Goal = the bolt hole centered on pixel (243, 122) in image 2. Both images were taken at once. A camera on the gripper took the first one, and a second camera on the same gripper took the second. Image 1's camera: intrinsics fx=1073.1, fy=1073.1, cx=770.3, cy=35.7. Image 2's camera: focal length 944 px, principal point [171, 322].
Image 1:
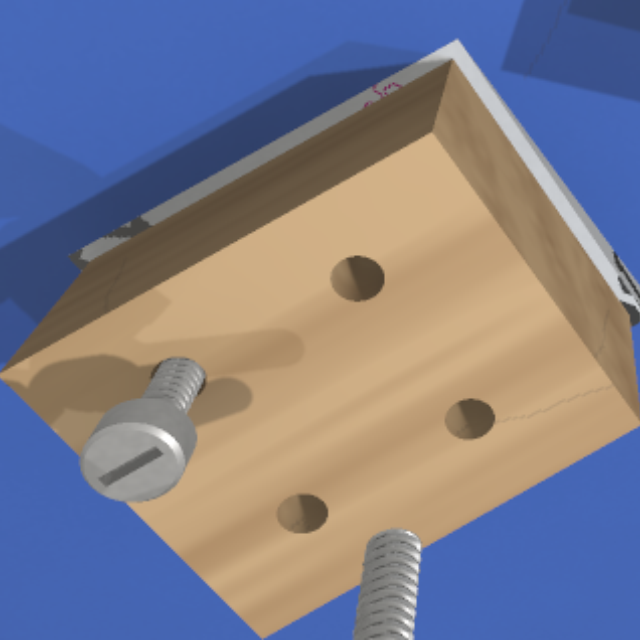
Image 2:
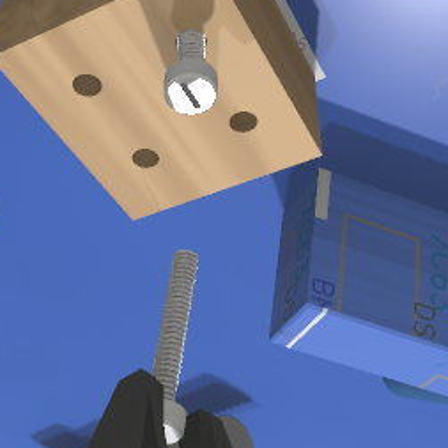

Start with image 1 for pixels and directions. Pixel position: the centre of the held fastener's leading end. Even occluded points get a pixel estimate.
[394, 545]
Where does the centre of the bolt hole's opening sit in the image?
[357, 278]
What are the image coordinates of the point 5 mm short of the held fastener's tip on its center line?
[386, 607]
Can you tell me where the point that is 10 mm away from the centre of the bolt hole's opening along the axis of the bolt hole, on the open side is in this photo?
[336, 342]
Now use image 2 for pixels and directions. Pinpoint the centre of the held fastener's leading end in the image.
[186, 256]
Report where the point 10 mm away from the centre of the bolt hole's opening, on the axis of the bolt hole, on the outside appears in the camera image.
[244, 167]
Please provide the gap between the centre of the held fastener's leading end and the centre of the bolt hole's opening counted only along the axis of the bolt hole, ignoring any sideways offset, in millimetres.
23.3 mm
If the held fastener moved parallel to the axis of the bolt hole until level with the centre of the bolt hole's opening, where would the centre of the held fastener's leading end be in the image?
[187, 145]
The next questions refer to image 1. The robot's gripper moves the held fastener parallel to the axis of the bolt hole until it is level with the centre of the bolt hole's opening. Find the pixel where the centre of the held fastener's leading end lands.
[429, 358]
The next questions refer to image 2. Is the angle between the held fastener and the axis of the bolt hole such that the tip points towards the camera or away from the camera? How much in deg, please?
Towards, 1°
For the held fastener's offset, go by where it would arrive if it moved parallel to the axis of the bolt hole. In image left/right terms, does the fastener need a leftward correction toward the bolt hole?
No
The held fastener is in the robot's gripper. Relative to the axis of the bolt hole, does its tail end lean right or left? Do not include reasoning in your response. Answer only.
Left
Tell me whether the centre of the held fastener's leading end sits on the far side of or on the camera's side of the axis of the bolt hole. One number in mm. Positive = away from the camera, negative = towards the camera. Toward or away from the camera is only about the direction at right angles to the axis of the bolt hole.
5.1
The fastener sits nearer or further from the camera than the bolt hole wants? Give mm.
Further, 5.1 mm.
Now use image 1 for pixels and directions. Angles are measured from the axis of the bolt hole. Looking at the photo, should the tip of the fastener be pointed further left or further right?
It should be pointed further right.
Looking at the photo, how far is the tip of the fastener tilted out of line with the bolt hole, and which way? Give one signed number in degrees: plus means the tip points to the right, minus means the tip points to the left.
-4°
